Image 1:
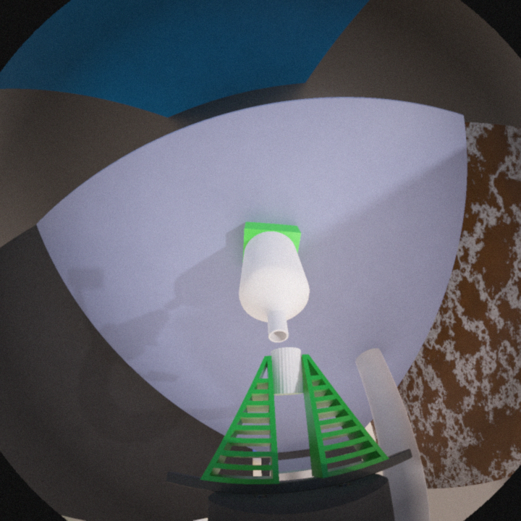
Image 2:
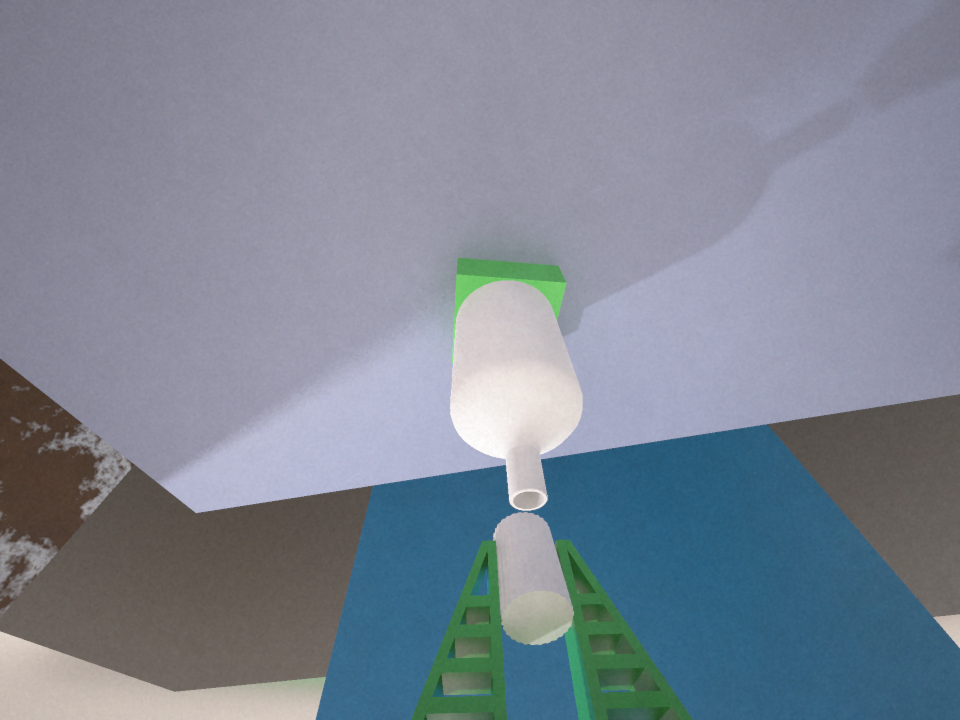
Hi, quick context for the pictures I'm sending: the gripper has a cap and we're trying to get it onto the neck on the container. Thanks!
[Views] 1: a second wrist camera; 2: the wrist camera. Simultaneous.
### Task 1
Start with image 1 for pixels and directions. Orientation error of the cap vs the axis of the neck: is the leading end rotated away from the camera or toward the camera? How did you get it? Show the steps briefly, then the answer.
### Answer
Leading end at [285, 351]
20 mm back along its center line: [287, 382]
If it were straight, that would be at [289, 378]
The difference has a component of 4.9 px away from the camera
At about 0.74 px/mm, that's 4.9 / 0.74 = 6.6 mm
Its back end leans asin(6.6 / 20) = 19° that way, so its leading end points toward the camera
Answer: Toward
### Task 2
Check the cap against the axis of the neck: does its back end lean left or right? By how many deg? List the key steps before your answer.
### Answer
Leading end at [285, 351]
20 mm back along its center line: [287, 382]
If it were straight, that would be at [289, 378]
The difference has a component of 2.2 px left
At about 1.74 px/mm, that's 2.2 / 1.74 = 1.3 mm
Its back end leans asin(1.3 / 20) = 4° that way, so its leading end points right
Answer: Left, 4°
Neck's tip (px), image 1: [278, 336]
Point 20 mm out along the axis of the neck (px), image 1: [280, 361]
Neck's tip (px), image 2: [528, 500]
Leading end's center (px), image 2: [521, 535]
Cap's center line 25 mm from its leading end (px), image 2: [536, 609]
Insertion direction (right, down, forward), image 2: [-0.03, -0.60, 0.80]
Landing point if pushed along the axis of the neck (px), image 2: [518, 500]
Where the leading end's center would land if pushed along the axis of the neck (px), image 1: [284, 336]
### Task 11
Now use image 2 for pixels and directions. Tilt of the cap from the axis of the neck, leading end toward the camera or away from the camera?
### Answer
Away
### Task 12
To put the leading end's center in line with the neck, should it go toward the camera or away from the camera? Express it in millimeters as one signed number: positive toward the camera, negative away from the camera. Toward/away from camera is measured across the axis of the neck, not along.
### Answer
-0.7
